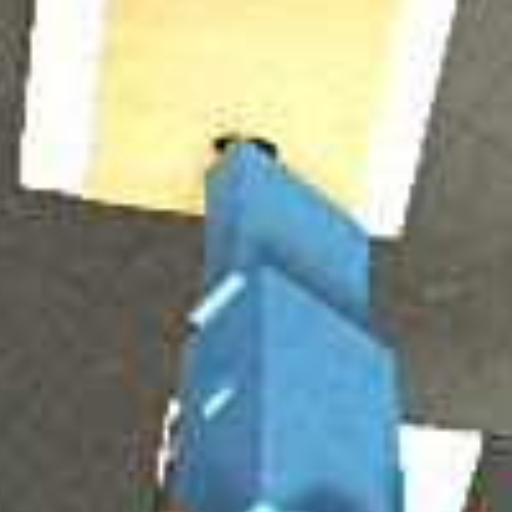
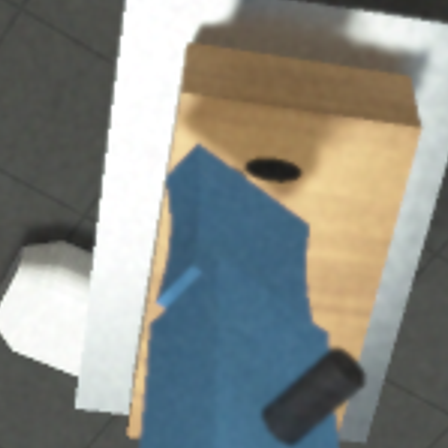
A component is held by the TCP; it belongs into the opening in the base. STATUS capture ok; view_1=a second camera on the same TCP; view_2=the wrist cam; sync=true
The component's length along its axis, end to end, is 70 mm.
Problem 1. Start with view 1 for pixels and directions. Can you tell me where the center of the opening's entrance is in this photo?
[246, 149]

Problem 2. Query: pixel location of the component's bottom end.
[287, 171]

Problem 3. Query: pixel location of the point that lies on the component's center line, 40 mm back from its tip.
[289, 466]

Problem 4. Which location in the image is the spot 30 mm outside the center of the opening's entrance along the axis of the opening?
[239, 348]

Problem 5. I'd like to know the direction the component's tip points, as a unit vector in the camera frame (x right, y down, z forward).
[-0.02, -0.58, 0.82]

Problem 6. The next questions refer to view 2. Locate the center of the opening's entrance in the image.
[273, 170]

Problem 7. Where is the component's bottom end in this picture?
[238, 174]

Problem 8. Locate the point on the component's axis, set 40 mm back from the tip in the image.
[239, 431]

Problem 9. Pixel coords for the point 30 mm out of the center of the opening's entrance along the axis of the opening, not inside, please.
[281, 345]

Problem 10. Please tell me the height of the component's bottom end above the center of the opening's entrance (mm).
2.4 mm

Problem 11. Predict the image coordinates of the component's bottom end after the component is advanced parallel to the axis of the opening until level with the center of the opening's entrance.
[238, 162]

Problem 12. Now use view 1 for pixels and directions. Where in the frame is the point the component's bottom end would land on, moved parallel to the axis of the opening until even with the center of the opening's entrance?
[286, 157]

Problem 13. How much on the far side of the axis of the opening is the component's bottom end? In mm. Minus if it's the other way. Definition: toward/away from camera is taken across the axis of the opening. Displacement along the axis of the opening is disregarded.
+0.9

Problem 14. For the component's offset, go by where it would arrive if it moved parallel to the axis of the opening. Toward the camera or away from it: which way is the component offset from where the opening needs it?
Away

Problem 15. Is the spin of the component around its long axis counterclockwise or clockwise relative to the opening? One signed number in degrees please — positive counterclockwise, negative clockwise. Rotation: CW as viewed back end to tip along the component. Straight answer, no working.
-31

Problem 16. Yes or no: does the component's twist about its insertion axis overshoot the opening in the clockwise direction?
Yes

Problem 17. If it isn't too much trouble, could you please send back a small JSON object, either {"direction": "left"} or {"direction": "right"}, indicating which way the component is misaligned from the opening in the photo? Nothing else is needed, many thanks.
{"direction": "right"}

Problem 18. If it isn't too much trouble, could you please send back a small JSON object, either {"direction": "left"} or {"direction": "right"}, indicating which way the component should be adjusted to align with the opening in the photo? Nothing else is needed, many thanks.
{"direction": "left"}
